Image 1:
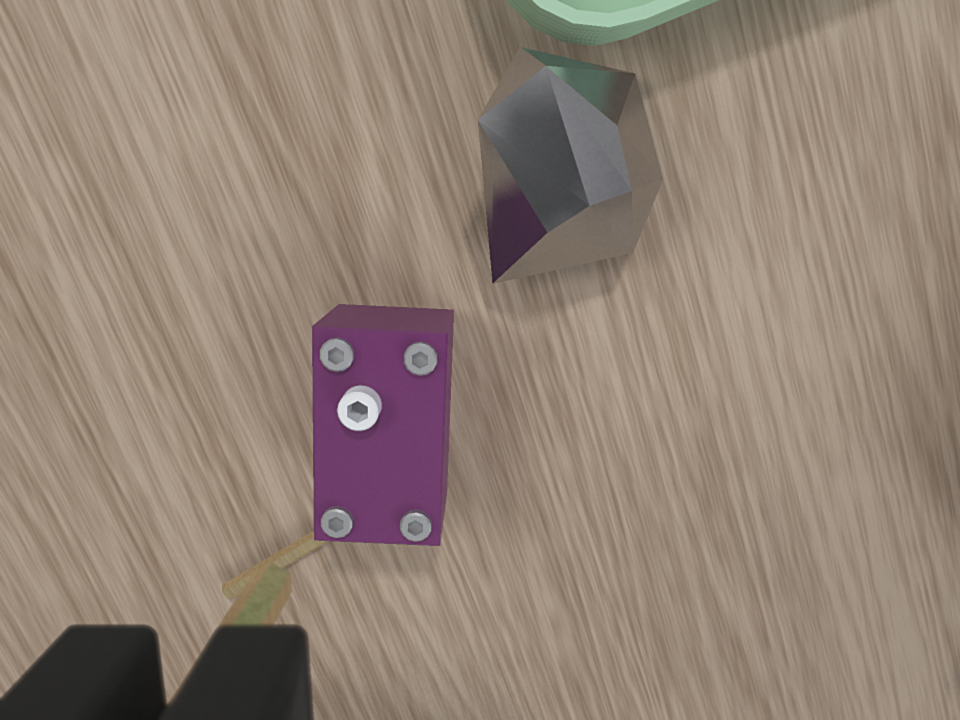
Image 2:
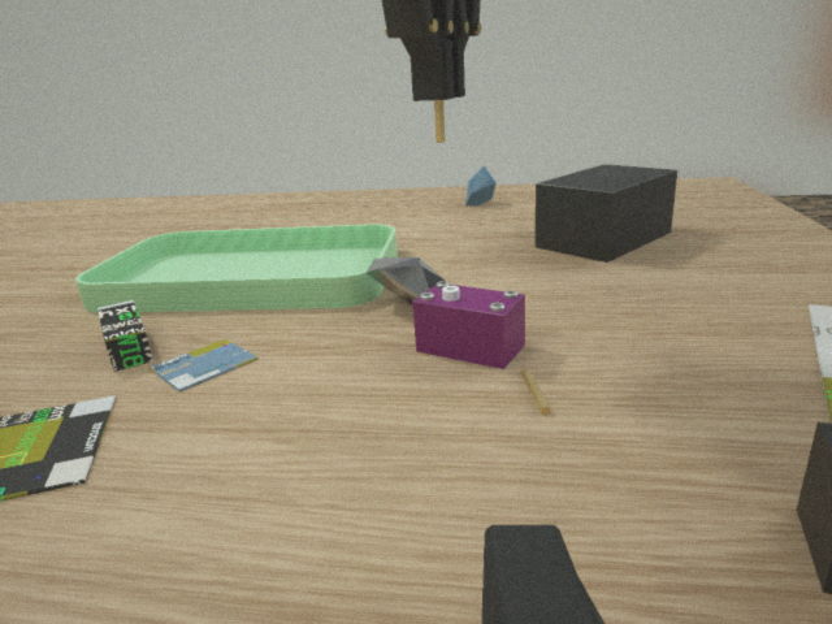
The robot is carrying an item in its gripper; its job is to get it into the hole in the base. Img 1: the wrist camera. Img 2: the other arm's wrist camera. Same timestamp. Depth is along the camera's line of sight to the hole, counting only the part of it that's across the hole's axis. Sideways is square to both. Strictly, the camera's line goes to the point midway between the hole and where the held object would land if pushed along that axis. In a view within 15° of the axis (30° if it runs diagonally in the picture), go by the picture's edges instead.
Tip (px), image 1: x=273, y=580
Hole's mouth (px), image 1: x=357, y=412
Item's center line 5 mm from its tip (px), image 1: x=257, y=607
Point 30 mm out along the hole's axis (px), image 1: x=326, y=467
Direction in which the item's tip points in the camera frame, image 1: [0.05, -0.27, 0.96]
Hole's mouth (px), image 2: x=450, y=288
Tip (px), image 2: x=440, y=142
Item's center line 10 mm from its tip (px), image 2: x=439, y=119
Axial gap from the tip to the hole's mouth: 70.6 mm
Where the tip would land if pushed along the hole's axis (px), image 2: x=447, y=285
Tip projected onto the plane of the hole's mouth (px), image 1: x=372, y=396
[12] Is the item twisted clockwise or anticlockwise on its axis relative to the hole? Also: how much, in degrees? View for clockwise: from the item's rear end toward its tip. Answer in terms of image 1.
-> Anticlockwise, 3°
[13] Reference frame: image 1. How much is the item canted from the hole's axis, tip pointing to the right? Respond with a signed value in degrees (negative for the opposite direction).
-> 1
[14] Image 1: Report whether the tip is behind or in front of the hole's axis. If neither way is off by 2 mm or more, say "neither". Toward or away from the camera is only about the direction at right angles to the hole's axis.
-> In front
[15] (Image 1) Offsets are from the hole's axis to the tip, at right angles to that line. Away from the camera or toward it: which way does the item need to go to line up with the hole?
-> away
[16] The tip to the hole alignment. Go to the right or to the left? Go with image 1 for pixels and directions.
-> Left
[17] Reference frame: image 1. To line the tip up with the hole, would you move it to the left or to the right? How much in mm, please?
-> Left, 1.1 mm
